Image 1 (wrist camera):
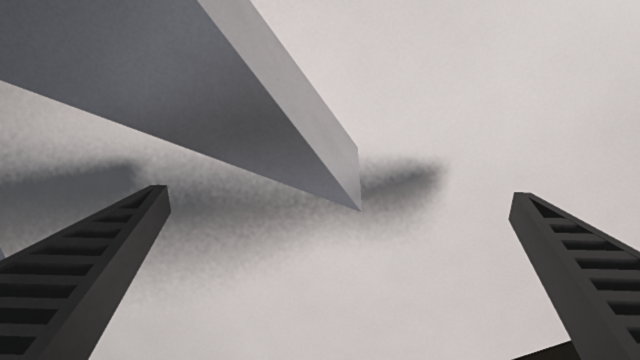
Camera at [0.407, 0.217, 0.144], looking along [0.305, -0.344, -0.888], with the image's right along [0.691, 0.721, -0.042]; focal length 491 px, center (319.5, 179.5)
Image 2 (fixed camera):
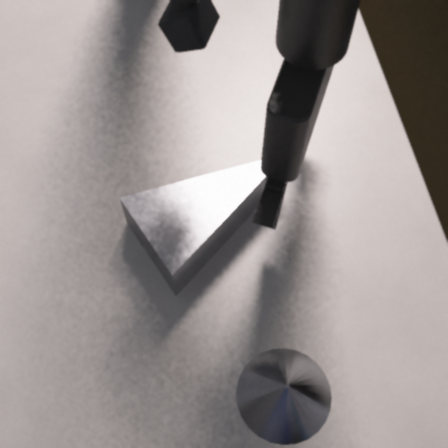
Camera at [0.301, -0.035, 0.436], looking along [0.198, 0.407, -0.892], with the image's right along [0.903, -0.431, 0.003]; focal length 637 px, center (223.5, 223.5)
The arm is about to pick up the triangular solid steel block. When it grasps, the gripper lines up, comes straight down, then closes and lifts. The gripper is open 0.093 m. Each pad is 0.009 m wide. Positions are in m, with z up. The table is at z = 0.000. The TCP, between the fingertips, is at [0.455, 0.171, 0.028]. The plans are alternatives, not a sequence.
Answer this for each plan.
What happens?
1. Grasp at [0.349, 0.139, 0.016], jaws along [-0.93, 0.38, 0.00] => It slips out of the fingers as they lift.
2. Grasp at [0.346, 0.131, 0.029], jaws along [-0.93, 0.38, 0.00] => It slips out of the fingers as they lift.
